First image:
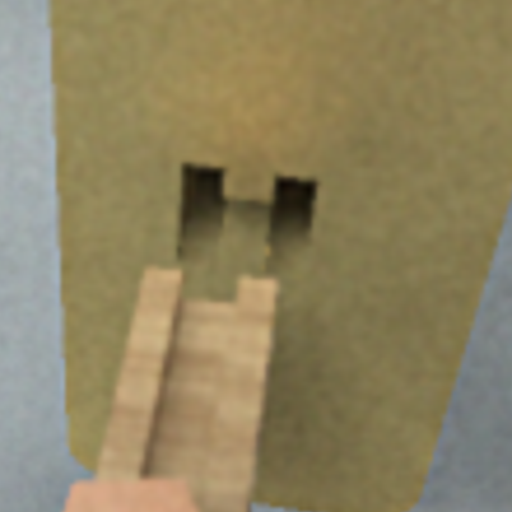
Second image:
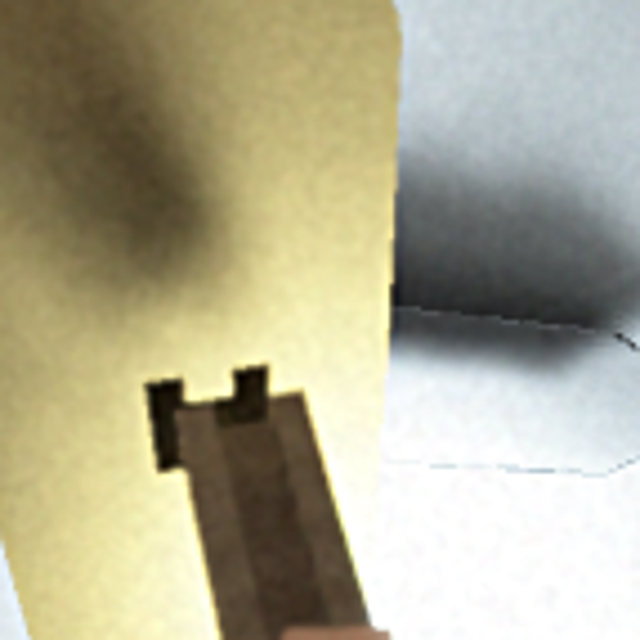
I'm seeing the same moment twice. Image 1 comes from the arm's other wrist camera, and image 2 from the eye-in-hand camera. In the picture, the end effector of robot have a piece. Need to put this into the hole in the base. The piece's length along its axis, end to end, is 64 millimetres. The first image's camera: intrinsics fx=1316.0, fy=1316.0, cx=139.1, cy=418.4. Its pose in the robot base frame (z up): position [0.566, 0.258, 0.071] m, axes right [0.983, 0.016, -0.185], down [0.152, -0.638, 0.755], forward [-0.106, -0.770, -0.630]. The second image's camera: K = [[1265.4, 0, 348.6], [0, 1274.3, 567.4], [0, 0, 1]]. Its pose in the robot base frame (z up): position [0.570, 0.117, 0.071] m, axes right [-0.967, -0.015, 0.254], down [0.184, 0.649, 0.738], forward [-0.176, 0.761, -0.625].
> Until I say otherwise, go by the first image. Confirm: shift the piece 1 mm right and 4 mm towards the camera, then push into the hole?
No. Swing the piece's back end 2° away from the camera, pivoting on its tip. Then make that move, and push it straight in.
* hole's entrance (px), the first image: [244, 223]
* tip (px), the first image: [209, 319]
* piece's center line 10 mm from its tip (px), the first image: [192, 415]
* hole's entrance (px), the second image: [211, 420]
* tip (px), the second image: [243, 442]
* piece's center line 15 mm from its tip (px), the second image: [282, 595]
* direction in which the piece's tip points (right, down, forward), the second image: [-0.23, -0.77, 0.60]
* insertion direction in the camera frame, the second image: [-0.25, -0.74, 0.62]
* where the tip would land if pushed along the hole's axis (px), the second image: [226, 382]
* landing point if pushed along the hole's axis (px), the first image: [223, 256]
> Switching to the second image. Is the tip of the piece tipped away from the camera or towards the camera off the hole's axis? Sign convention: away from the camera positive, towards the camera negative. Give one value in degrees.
-2
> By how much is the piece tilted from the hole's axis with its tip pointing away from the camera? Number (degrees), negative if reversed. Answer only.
-2
